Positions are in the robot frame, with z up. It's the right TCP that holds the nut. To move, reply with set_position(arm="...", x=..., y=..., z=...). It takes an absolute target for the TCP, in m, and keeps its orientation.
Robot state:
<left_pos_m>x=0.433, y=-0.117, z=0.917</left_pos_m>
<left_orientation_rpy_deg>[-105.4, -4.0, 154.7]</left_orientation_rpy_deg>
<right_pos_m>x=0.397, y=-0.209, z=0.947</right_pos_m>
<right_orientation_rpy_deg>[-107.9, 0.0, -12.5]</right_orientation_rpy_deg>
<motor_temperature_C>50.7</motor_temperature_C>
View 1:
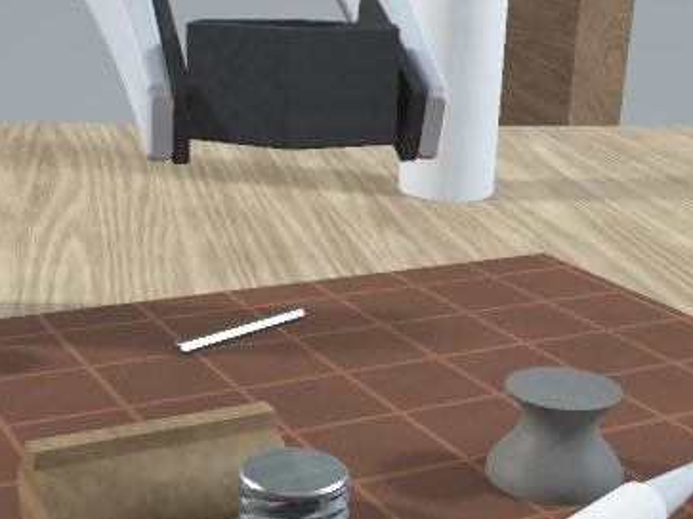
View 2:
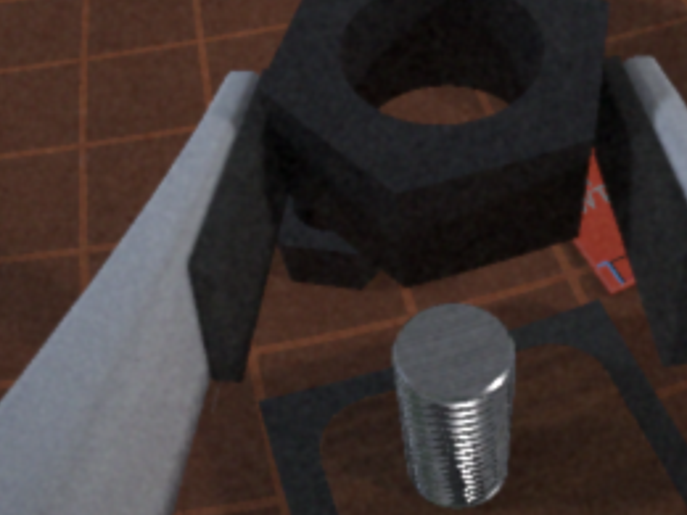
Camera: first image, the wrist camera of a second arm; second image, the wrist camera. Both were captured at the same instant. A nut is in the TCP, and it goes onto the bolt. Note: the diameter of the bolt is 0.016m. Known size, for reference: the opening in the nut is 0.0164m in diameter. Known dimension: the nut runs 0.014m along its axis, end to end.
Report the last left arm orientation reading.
[-105.4, -4.0, 154.7]
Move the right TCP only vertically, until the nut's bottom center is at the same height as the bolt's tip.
set_position(arm="right", x=0.397, y=-0.209, z=0.902)
